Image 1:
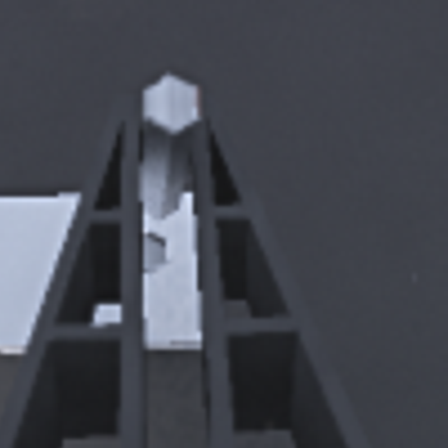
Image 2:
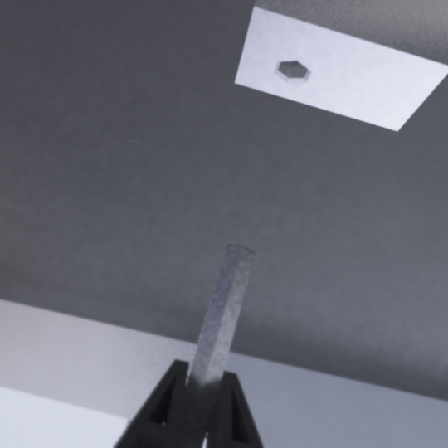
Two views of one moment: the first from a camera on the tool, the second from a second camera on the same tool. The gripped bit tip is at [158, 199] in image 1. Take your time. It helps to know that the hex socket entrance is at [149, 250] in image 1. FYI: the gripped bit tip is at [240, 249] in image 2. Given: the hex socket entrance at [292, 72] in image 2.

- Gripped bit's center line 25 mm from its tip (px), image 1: [163, 160]
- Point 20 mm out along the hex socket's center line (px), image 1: [148, 234]
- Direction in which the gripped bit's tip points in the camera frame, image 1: [-0.05, 0.43, 0.90]
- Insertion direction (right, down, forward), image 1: [-0.02, 0.40, 0.92]
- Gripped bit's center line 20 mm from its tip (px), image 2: [214, 342]
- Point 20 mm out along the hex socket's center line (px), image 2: [274, 145]
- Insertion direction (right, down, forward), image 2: [0.23, -0.91, 0.34]
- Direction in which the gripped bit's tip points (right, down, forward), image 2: [0.26, -0.91, 0.32]
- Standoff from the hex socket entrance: 44.9 mm
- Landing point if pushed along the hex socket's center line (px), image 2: [284, 74]
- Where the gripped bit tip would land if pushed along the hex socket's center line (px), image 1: [157, 241]
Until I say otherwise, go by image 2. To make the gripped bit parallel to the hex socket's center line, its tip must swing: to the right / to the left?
Left
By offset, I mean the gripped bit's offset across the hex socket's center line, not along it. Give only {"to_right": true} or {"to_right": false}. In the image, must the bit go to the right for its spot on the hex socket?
{"to_right": true}
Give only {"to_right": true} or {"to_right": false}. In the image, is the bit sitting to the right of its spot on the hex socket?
{"to_right": false}
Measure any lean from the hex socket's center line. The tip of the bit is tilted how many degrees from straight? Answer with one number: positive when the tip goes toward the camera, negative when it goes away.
+2°
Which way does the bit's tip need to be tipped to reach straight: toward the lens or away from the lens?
Away from the lens, by 2°.
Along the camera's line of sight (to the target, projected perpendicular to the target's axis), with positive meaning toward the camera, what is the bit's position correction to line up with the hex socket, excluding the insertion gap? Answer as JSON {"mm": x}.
{"mm": 1.6}
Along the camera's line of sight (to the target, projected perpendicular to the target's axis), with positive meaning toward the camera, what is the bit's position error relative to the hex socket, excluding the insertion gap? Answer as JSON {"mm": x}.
{"mm": -1.6}
